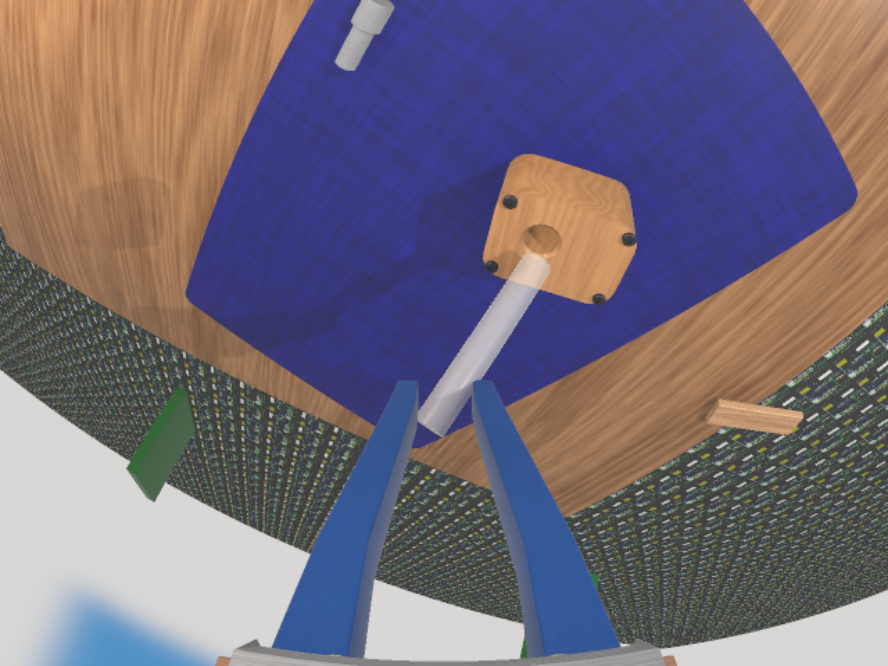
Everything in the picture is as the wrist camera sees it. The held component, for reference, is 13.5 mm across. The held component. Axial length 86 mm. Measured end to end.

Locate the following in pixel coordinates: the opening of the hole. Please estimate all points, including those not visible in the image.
(541, 242)

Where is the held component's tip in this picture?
(538, 261)

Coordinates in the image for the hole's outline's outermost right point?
(558, 244)

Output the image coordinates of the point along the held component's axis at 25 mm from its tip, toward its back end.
(509, 305)

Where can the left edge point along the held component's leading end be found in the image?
(526, 255)

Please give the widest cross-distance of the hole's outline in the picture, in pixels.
35 px

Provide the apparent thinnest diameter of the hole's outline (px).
29 px

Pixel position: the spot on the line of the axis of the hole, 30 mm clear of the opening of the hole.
(534, 283)

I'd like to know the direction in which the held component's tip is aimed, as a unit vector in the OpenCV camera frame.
[0.55, -0.79, 0.25]

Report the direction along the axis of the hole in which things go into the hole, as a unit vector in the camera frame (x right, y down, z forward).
[0.24, -0.70, 0.67]

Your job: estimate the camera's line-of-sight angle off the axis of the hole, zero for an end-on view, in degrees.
34.2°

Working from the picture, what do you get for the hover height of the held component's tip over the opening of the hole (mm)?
7.7 mm

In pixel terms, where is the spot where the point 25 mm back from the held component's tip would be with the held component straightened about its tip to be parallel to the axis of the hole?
(532, 298)

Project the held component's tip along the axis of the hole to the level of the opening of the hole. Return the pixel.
(539, 252)

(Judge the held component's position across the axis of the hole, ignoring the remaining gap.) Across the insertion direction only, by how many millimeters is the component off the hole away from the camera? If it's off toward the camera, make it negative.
+5.6 mm

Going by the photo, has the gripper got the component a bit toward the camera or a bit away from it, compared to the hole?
A bit away from the camera, 5.6 mm.

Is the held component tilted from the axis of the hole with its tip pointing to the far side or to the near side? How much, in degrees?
near side, 23.1°

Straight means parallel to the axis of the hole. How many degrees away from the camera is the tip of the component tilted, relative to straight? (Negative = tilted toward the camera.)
-23.1°
